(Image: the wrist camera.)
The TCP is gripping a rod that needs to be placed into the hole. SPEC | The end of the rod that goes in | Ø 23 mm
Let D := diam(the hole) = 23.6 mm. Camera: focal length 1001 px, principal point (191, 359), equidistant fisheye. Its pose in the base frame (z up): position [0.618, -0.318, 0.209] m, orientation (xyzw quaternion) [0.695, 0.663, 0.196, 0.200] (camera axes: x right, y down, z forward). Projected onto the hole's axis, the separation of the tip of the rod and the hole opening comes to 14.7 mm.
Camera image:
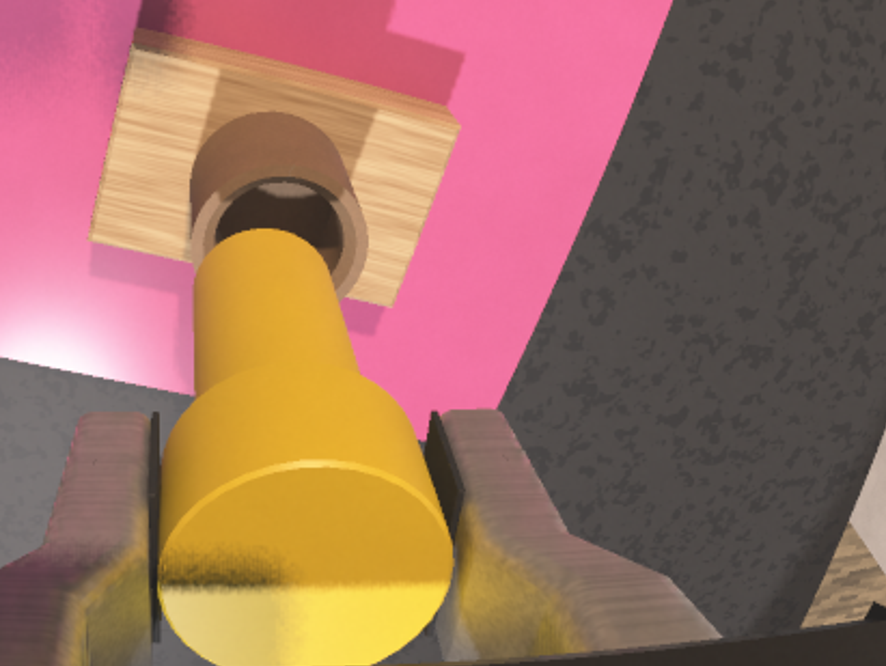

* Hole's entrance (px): (280, 247)
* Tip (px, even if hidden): (261, 288)
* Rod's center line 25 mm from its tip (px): (273, 362)
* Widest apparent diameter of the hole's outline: 131 px
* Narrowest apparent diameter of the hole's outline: 117 px
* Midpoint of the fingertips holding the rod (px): (291, 488)
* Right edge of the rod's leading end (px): (317, 278)
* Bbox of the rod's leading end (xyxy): [205, 235, 318, 338]
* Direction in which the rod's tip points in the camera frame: [-0.01, -0.49, 0.87]
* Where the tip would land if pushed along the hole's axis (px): (256, 249)
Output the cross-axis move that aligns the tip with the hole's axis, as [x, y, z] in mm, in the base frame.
[-0.1, 4.3, 0.0]
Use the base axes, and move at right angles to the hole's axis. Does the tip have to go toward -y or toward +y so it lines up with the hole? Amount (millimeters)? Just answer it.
4.3 mm +y
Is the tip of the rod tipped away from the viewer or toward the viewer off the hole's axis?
Away
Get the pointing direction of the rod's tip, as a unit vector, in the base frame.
[0.05, 0.00, -1.00]
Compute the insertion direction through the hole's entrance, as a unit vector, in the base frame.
[0.00, 0.00, -1.00]
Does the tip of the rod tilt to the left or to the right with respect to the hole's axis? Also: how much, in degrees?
1 deg left
